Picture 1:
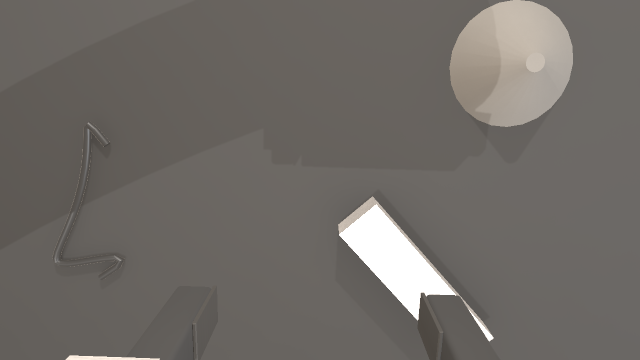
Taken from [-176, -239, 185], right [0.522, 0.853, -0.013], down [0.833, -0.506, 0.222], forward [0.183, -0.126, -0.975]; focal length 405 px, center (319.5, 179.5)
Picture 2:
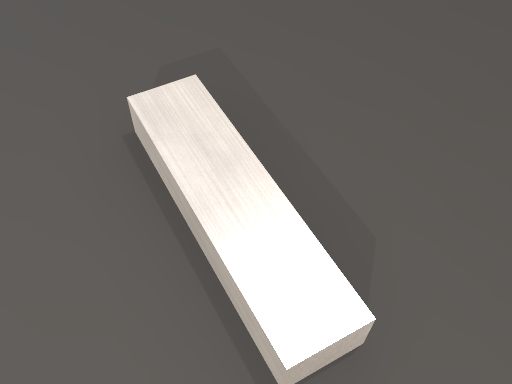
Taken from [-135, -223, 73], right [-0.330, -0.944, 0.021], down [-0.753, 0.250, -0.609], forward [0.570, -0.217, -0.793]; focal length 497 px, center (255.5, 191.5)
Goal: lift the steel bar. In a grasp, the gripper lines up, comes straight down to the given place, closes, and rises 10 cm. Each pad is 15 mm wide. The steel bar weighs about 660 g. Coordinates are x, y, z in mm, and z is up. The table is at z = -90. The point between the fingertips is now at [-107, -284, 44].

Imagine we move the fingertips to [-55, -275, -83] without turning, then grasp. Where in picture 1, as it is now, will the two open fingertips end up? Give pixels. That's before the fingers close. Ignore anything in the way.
[316, 262] and [425, 265]

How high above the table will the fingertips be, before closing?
7 mm

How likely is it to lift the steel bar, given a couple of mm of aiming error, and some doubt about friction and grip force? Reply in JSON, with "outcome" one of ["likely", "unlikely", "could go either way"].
{"outcome": "unlikely"}

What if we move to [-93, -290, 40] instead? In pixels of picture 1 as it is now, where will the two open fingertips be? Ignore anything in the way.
[229, 333] and [421, 339]

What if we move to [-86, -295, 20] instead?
[237, 324] and [407, 329]
